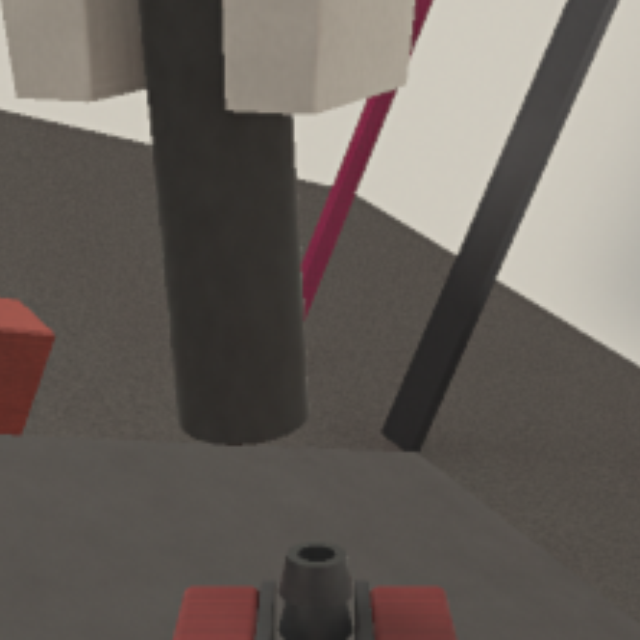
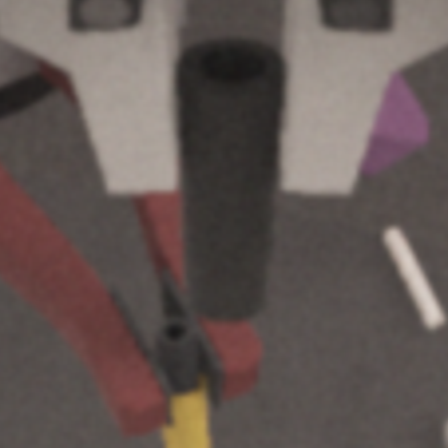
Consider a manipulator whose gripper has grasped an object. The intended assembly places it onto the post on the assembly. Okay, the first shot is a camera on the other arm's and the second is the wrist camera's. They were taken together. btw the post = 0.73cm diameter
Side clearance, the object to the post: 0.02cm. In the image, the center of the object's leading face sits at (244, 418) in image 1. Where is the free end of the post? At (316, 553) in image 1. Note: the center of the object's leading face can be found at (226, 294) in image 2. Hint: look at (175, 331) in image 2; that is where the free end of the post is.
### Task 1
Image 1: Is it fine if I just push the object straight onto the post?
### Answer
No. Swing the object's rear end 3 degrees to the right and 5 degrees away from the viewer, pivoting on its leading end. Shift the object 7 mm to the right and 5 mm toward the viewer. Then push it straight on.
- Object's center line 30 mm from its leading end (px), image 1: (220, 104)
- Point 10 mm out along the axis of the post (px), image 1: (317, 455)
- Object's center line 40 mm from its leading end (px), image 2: (230, 89)
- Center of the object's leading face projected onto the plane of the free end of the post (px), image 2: (226, 335)
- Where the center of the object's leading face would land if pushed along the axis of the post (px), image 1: (245, 534)
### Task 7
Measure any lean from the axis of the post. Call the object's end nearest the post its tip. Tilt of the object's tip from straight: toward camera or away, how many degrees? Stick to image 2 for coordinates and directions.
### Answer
Toward, 6°
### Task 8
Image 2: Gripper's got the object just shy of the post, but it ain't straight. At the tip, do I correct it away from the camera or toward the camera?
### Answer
Away
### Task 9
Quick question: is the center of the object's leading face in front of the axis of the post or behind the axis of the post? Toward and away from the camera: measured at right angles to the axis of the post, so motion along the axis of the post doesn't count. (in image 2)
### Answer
In front
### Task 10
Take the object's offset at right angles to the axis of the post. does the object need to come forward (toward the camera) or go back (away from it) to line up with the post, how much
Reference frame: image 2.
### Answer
back, 1 mm
